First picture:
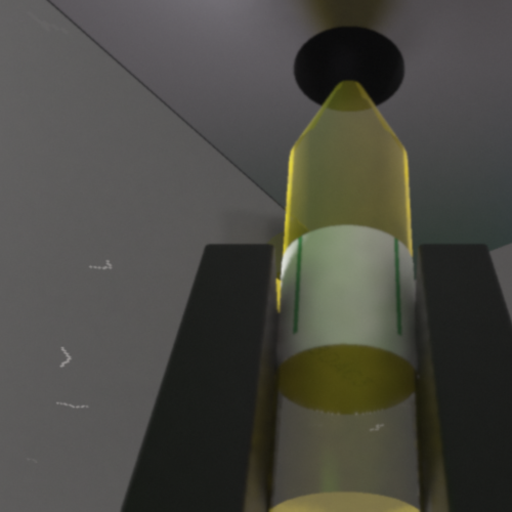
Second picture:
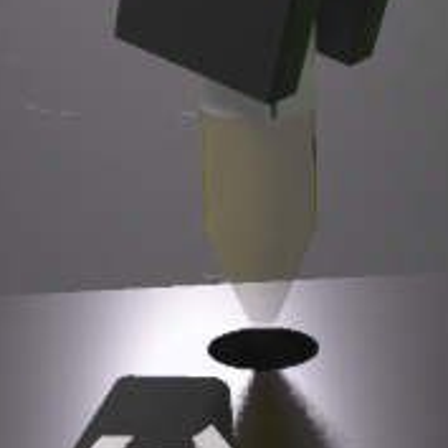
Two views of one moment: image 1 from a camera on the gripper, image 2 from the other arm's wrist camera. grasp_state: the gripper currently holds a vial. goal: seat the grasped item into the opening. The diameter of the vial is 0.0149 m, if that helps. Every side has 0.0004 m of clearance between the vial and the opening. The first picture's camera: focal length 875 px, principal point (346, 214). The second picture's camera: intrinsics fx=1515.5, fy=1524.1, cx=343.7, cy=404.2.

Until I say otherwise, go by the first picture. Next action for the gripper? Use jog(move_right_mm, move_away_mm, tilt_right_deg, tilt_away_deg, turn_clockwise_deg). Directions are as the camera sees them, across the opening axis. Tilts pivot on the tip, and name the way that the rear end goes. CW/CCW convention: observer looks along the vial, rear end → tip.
jog(0.0, 0.0, 0, 0, 0)
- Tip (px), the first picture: (349, 90)
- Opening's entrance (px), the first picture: (349, 70)
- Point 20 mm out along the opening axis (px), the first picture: (349, 177)
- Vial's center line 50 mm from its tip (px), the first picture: (346, 431)
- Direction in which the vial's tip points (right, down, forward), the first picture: [0.01, -0.77, 0.64]
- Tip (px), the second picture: (262, 319)
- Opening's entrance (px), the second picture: (263, 348)
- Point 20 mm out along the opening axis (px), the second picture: (260, 208)
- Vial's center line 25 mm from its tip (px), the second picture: (258, 139)
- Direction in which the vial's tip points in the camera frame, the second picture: [0.00, 0.91, 0.42]
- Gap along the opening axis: 4.2 mm
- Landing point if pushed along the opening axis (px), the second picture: (263, 348)
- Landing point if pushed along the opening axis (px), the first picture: (349, 70)
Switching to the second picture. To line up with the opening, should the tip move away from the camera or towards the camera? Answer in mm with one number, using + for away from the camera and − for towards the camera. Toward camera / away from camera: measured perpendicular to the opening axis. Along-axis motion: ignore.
0.0
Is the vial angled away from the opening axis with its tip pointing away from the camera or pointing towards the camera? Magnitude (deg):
0°
